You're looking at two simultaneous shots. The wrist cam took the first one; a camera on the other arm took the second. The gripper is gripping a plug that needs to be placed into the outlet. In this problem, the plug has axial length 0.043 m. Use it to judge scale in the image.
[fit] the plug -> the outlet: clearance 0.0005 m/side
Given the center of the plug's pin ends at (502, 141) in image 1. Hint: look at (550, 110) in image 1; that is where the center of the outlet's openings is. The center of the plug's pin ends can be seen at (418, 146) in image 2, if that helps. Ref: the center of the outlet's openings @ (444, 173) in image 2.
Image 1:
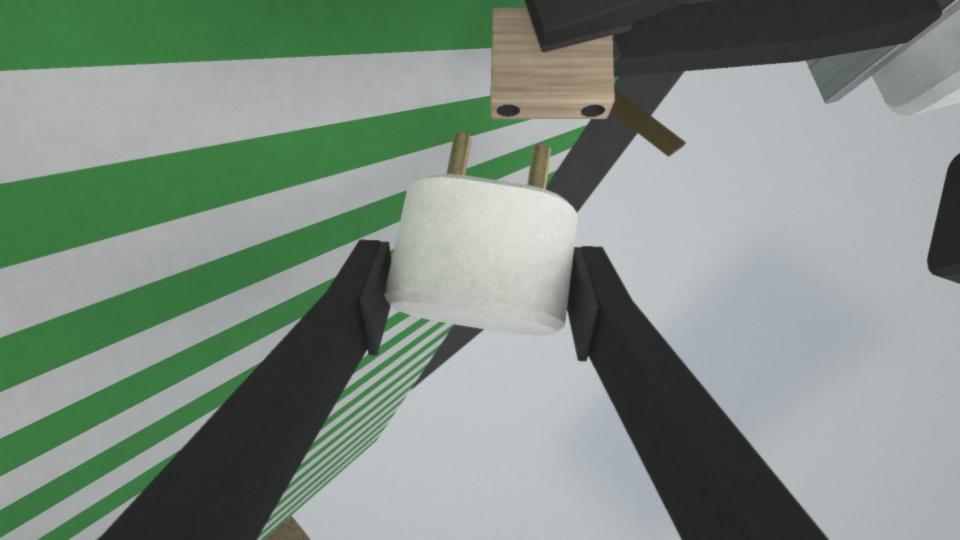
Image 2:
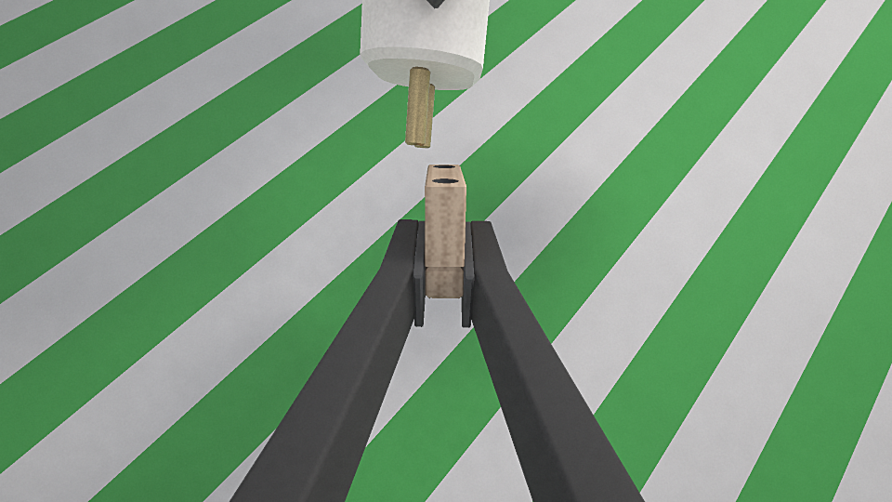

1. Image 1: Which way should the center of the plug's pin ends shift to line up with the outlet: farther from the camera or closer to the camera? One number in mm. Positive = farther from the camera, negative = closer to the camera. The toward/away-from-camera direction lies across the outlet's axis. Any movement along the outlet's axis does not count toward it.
-6
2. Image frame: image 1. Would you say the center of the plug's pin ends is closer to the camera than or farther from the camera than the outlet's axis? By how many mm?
6 mm farther
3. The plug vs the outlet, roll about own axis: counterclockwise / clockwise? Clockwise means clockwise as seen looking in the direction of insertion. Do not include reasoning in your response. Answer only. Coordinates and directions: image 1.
clockwise
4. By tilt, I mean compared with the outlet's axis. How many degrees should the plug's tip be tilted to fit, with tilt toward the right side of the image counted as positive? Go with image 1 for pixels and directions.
-7.2°
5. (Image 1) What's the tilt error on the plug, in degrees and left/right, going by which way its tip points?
7.2° right
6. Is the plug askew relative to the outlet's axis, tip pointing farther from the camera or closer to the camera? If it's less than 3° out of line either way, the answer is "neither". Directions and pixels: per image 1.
farther
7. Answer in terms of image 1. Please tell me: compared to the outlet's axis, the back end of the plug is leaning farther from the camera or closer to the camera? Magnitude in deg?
4.7° closer
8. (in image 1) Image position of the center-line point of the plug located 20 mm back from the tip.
(489, 219)
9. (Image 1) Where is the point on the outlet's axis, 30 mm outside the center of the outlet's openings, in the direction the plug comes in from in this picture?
(550, 239)
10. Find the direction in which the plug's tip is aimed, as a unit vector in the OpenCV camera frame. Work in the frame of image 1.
[0.16, -0.95, 0.26]
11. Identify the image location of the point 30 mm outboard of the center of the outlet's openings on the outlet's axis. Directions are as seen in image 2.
(446, 19)
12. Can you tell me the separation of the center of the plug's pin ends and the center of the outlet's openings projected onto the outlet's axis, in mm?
4
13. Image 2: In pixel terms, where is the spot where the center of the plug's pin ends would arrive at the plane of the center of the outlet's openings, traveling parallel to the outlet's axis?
(418, 165)
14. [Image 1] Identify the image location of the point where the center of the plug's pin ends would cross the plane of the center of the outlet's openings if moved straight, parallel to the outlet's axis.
(502, 124)
